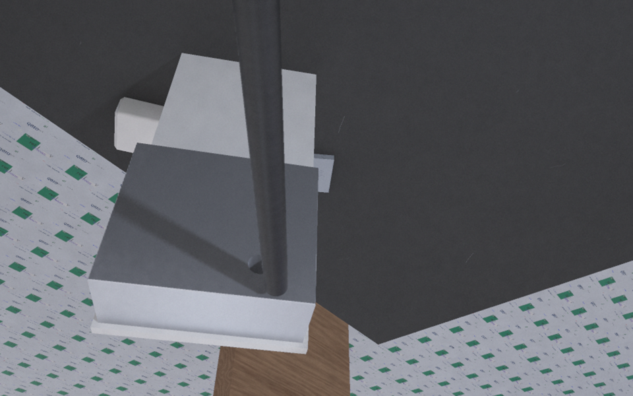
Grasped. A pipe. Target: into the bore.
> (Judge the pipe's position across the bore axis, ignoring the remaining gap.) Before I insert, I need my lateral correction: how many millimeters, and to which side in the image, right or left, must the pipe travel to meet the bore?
6.8 mm, left
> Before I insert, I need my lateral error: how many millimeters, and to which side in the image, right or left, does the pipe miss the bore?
6.8 mm, right
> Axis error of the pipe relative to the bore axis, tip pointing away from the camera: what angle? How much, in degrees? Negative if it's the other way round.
8
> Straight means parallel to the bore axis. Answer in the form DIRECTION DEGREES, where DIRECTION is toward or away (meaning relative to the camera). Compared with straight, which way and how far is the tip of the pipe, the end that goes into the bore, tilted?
away 8
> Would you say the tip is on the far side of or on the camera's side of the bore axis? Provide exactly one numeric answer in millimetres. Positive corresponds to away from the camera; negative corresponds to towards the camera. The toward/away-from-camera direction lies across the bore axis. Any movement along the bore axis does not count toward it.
-10.4
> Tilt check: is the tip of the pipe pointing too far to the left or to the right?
right
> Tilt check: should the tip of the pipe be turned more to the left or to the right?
left
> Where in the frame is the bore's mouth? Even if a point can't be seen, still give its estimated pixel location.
(259, 264)
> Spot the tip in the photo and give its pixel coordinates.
(276, 285)
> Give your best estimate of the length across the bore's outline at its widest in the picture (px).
23
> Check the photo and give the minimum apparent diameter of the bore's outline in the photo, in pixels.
19
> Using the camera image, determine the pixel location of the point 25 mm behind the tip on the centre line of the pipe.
(273, 246)
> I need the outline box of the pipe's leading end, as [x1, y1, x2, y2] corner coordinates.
[264, 274, 288, 296]
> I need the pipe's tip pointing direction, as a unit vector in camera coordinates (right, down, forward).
[-0.03, 0.57, 0.82]
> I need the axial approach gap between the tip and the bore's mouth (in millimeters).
5.0
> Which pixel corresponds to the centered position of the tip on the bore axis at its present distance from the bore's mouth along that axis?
(261, 255)
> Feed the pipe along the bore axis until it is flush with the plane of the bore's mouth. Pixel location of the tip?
(274, 293)
